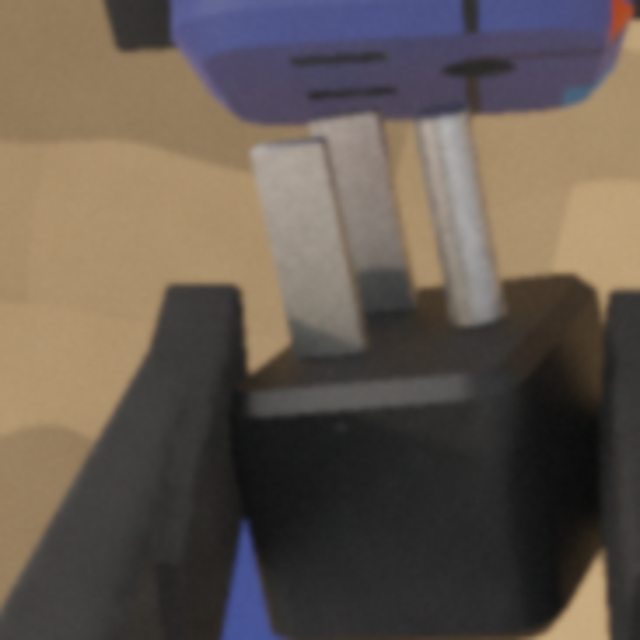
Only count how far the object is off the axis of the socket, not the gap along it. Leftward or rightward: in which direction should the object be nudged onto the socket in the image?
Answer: Rightward
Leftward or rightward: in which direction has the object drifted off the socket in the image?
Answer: Leftward
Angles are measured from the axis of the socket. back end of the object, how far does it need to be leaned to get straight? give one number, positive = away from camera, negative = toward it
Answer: -19°
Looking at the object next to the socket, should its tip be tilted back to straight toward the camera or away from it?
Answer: Its tip should be tilted back away from the camera.
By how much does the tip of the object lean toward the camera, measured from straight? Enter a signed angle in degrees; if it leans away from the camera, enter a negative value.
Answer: 19°
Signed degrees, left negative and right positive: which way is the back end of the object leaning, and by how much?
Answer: +8°
